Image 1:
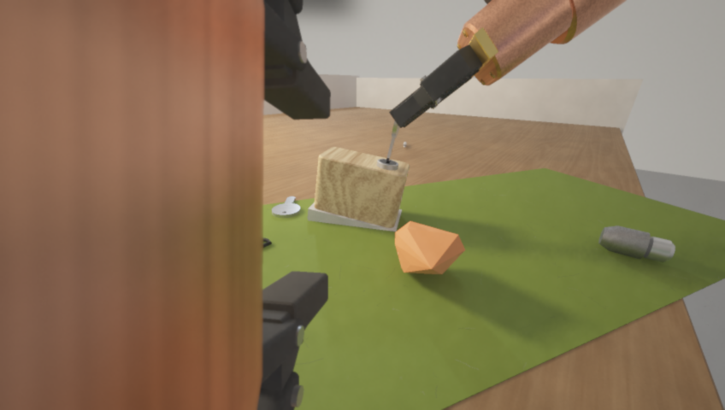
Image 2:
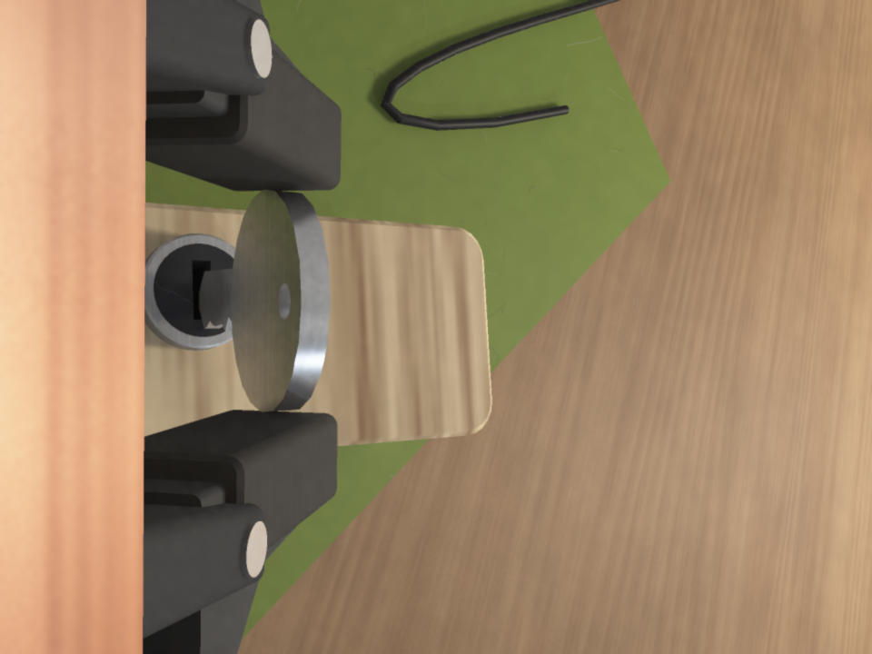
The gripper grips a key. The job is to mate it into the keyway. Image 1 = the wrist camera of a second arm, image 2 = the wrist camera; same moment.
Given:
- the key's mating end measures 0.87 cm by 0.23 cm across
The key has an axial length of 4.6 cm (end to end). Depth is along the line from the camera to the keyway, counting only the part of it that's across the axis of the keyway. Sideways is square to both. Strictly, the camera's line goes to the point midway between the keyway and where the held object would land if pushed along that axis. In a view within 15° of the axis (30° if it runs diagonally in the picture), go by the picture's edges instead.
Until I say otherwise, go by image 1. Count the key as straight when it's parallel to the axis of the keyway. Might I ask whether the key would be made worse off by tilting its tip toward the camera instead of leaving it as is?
Yes
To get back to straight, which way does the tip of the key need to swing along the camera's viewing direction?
Away from the camera
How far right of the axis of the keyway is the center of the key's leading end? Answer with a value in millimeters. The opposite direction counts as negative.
0
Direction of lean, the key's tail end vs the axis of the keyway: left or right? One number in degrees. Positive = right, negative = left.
3
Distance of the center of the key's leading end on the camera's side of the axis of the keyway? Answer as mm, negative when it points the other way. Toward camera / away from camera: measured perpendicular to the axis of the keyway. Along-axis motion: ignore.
-2
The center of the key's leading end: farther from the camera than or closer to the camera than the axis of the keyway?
farther
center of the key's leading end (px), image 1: [387, 160]
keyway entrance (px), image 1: [388, 161]
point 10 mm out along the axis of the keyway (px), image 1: [390, 150]
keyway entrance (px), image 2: [202, 290]
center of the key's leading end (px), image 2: [206, 300]
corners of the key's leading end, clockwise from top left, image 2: [199, 291], [214, 292], [214, 308], [199, 308]
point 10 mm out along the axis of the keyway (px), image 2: [221, 280]
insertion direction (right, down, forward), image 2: [-0.52, 0.10, 0.84]
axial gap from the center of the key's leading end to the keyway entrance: 0 mm
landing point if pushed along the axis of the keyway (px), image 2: [206, 300]
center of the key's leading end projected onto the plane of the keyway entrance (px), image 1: [387, 161]
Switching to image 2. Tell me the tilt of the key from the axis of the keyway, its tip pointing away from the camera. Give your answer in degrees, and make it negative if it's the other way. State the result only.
5
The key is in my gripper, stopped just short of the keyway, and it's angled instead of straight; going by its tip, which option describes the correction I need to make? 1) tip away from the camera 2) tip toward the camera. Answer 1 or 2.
2
